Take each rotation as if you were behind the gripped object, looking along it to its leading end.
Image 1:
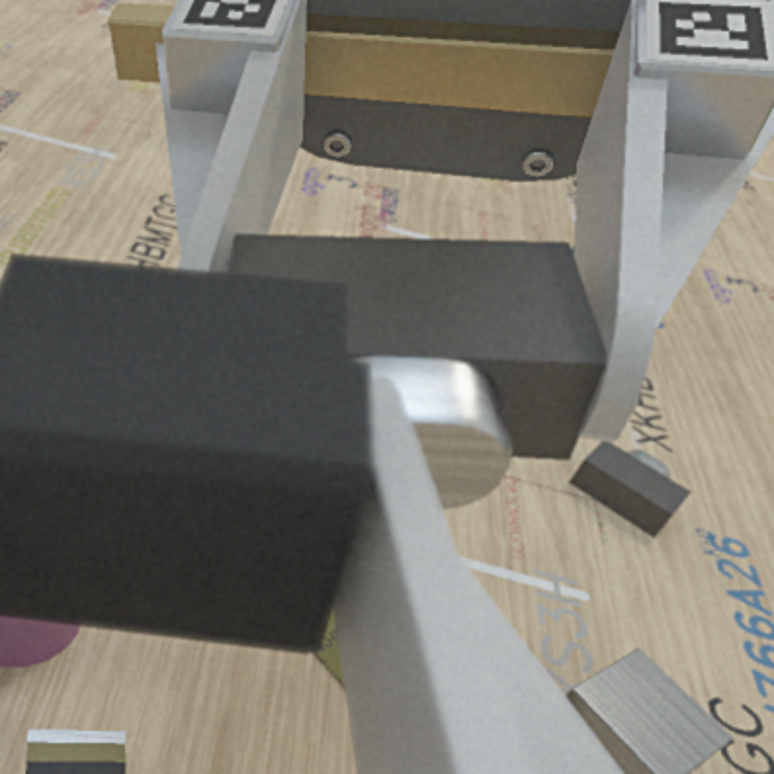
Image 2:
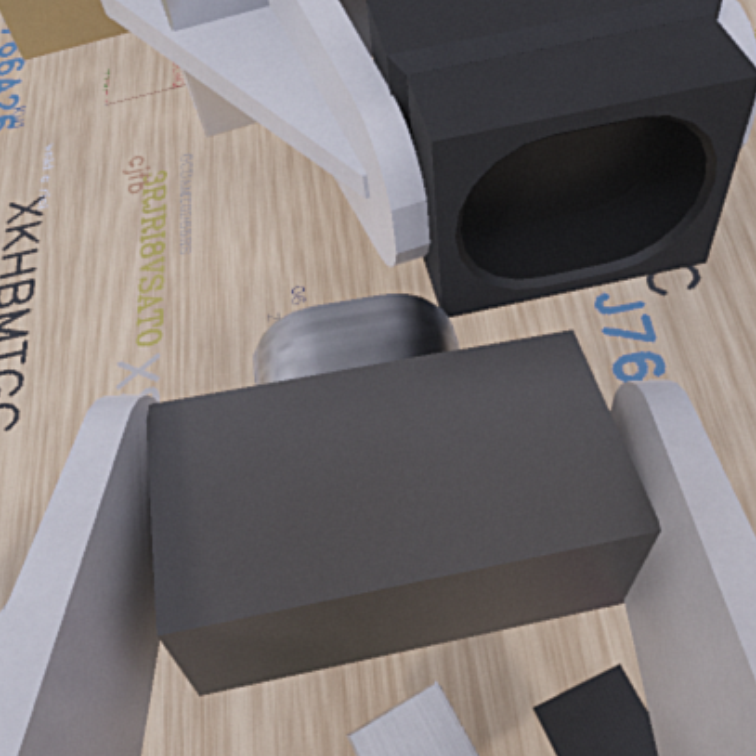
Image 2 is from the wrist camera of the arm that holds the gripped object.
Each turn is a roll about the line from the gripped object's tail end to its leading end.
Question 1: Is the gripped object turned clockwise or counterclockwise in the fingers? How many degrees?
0°
